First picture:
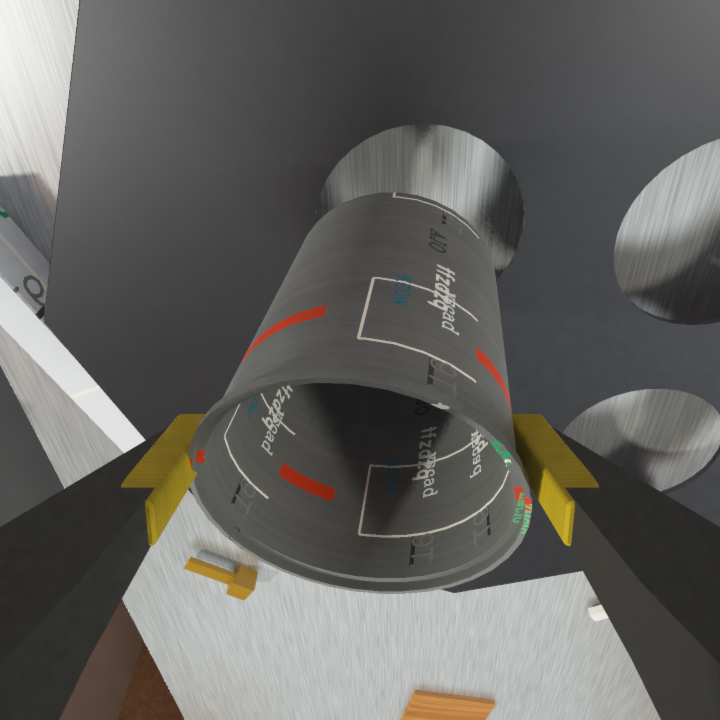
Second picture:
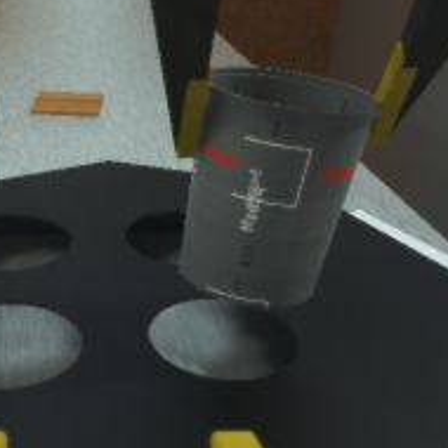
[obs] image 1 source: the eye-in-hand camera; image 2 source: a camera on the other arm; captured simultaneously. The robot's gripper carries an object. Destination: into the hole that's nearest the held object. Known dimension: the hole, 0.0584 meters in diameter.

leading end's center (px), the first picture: [394, 284]
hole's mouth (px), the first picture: [418, 230]
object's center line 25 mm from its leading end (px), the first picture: [382, 347]
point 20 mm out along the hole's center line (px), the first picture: [420, 265]
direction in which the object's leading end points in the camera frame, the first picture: [0.15, -0.65, 0.75]
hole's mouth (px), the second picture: [223, 334]
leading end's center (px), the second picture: [245, 275]
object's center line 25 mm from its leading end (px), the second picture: [260, 212]
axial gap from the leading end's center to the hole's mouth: 24.0 mm
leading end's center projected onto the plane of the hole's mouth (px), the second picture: [237, 328]
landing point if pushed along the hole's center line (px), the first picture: [394, 240]

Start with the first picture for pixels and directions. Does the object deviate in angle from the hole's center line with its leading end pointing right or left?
right

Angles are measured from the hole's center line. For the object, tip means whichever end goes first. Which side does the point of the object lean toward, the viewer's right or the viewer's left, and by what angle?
The viewer's right, 6°

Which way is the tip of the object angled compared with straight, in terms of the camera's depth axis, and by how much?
Toward the camera, 2°

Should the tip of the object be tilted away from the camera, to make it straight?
Yes

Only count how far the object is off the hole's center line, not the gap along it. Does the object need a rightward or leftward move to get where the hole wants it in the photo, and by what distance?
Rightward, 6.8 mm

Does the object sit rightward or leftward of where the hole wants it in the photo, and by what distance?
Leftward, 6.8 mm

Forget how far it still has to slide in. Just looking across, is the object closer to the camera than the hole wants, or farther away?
farther away

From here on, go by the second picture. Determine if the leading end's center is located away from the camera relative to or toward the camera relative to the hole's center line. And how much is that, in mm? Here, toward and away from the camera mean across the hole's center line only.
5.3 mm away

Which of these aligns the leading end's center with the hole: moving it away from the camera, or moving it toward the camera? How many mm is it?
5.3 mm toward
